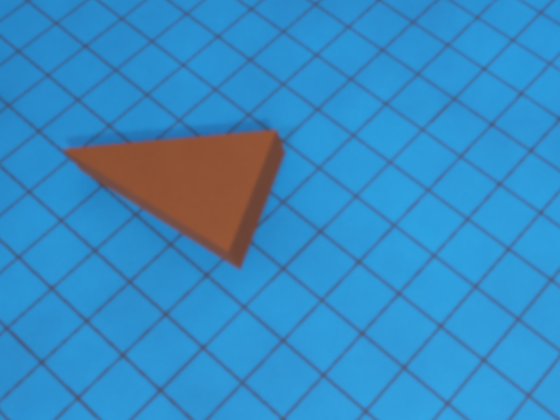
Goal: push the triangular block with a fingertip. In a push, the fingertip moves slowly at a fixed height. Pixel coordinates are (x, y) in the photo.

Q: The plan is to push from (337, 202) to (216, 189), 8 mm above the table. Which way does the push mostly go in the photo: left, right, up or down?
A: left

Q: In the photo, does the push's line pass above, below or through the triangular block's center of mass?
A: Through it

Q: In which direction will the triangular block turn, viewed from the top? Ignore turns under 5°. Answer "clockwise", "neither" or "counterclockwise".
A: neither
